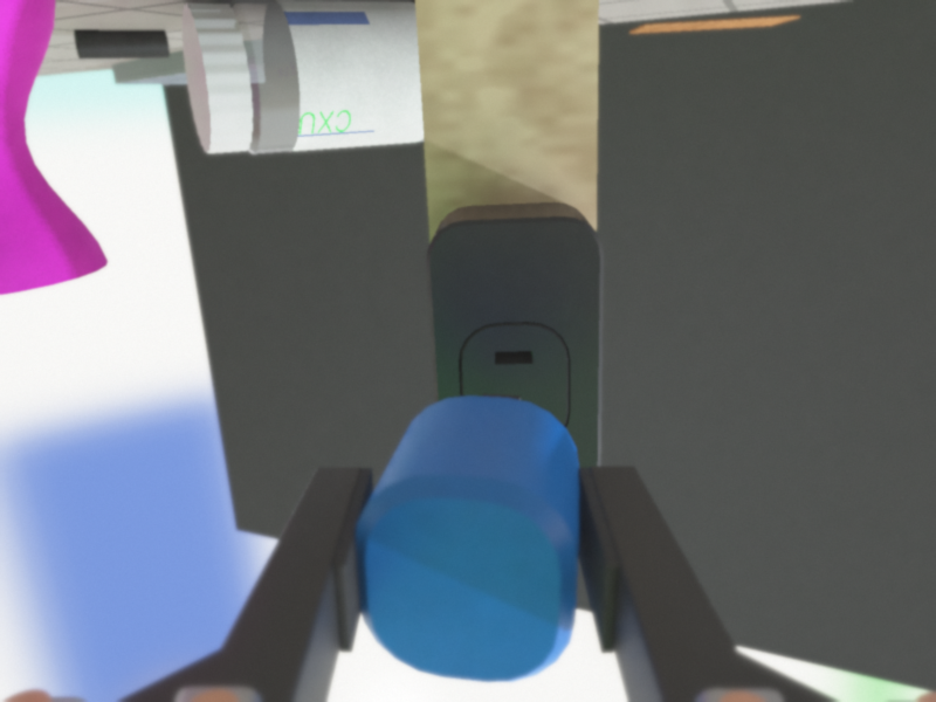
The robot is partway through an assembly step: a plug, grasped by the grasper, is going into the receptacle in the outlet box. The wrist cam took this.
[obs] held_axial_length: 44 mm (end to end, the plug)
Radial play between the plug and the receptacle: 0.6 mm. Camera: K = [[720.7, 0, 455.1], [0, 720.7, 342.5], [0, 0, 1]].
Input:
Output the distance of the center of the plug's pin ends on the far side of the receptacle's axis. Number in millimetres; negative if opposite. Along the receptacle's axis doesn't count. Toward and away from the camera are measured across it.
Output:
0.3
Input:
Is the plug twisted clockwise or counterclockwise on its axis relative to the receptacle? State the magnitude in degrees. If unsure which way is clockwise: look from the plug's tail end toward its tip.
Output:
2 deg clockwise
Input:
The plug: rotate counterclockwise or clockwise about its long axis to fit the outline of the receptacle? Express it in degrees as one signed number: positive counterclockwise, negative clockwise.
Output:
2
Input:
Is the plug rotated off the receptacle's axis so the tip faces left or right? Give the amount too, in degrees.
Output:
6 deg right
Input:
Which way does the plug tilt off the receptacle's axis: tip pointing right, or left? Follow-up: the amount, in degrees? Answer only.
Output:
6 deg right
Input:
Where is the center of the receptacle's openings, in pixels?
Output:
(514,387)
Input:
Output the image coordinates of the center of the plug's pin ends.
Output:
(501,431)
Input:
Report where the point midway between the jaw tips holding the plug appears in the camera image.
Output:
(475,505)
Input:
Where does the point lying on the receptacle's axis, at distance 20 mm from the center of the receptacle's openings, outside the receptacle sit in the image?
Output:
(516,431)
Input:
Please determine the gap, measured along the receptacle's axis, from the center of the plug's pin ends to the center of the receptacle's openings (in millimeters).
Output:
19.7
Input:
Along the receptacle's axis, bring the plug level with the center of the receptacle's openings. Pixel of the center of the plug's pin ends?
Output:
(501,389)
